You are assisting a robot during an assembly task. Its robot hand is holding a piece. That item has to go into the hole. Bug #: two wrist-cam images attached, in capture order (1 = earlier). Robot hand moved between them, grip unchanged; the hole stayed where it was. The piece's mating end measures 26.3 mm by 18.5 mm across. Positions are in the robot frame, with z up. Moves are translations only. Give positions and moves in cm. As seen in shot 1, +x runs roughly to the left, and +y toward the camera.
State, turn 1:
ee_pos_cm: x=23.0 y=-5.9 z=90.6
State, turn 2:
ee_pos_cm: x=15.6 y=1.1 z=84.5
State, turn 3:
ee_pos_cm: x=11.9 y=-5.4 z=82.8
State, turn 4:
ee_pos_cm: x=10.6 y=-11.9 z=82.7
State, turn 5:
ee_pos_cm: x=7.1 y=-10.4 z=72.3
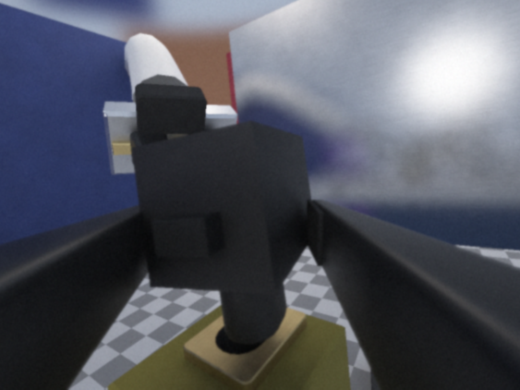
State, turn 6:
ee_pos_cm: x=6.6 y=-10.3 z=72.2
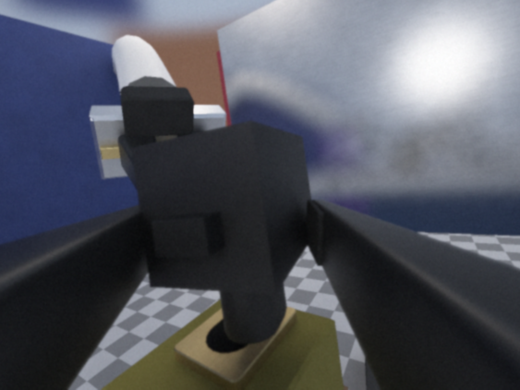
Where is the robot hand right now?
x=6.6 y=-10.3 z=72.2
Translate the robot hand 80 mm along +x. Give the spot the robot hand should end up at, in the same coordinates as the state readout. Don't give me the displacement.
x=14.6 y=-10.3 z=72.2
